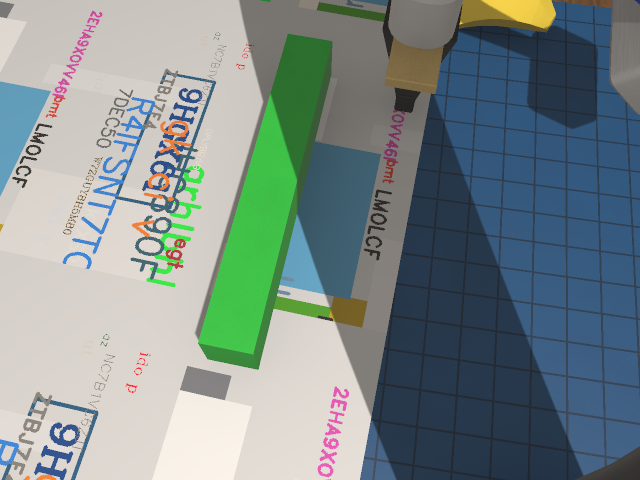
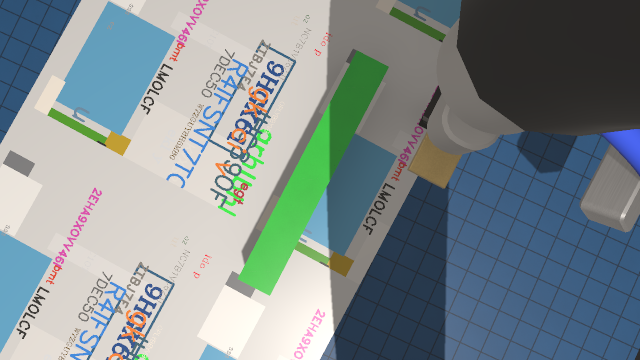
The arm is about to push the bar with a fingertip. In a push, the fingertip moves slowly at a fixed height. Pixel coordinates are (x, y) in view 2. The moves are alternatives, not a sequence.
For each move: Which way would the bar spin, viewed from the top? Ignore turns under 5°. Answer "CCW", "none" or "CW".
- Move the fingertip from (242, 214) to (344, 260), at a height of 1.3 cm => CCW
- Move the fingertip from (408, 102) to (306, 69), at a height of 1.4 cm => CCW
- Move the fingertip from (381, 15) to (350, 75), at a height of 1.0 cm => none
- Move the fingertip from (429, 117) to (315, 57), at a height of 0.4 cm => CCW
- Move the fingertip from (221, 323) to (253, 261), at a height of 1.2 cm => none
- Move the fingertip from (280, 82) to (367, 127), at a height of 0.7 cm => CW
